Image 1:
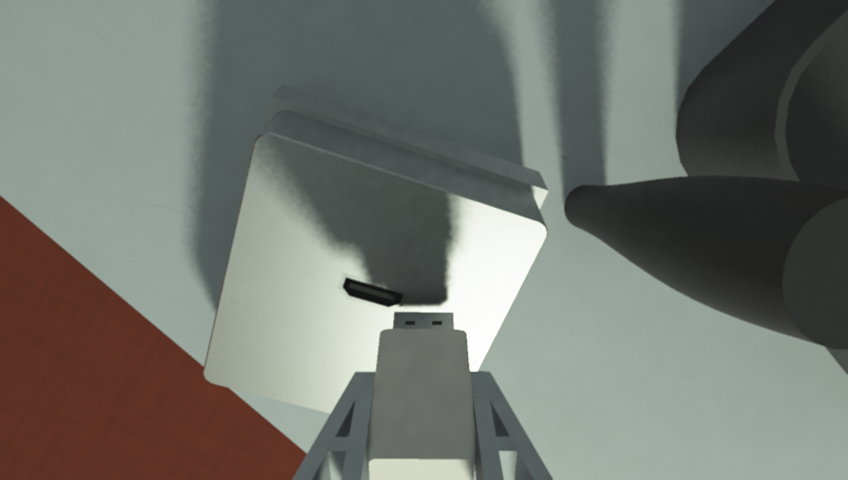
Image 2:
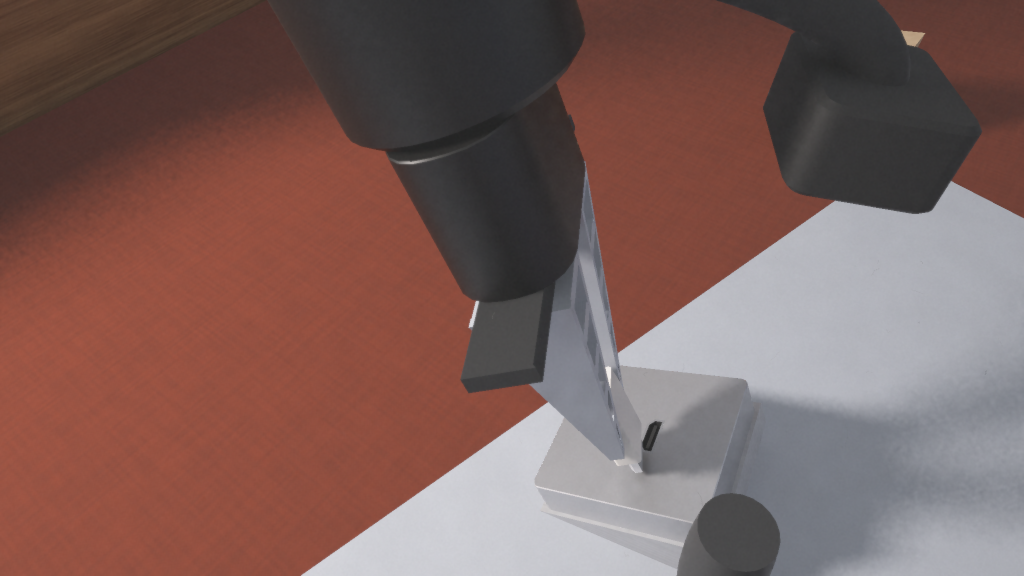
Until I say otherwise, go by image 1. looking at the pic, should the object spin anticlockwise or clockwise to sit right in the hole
clockwise

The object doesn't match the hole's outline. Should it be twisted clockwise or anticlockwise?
clockwise

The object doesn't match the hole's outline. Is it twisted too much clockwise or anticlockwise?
anticlockwise

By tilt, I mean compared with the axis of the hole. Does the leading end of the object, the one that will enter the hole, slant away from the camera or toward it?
toward

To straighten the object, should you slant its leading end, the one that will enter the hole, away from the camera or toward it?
away

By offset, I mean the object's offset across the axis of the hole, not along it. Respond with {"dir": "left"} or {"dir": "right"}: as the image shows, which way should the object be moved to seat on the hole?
{"dir": "left"}

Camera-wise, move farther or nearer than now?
Nearer
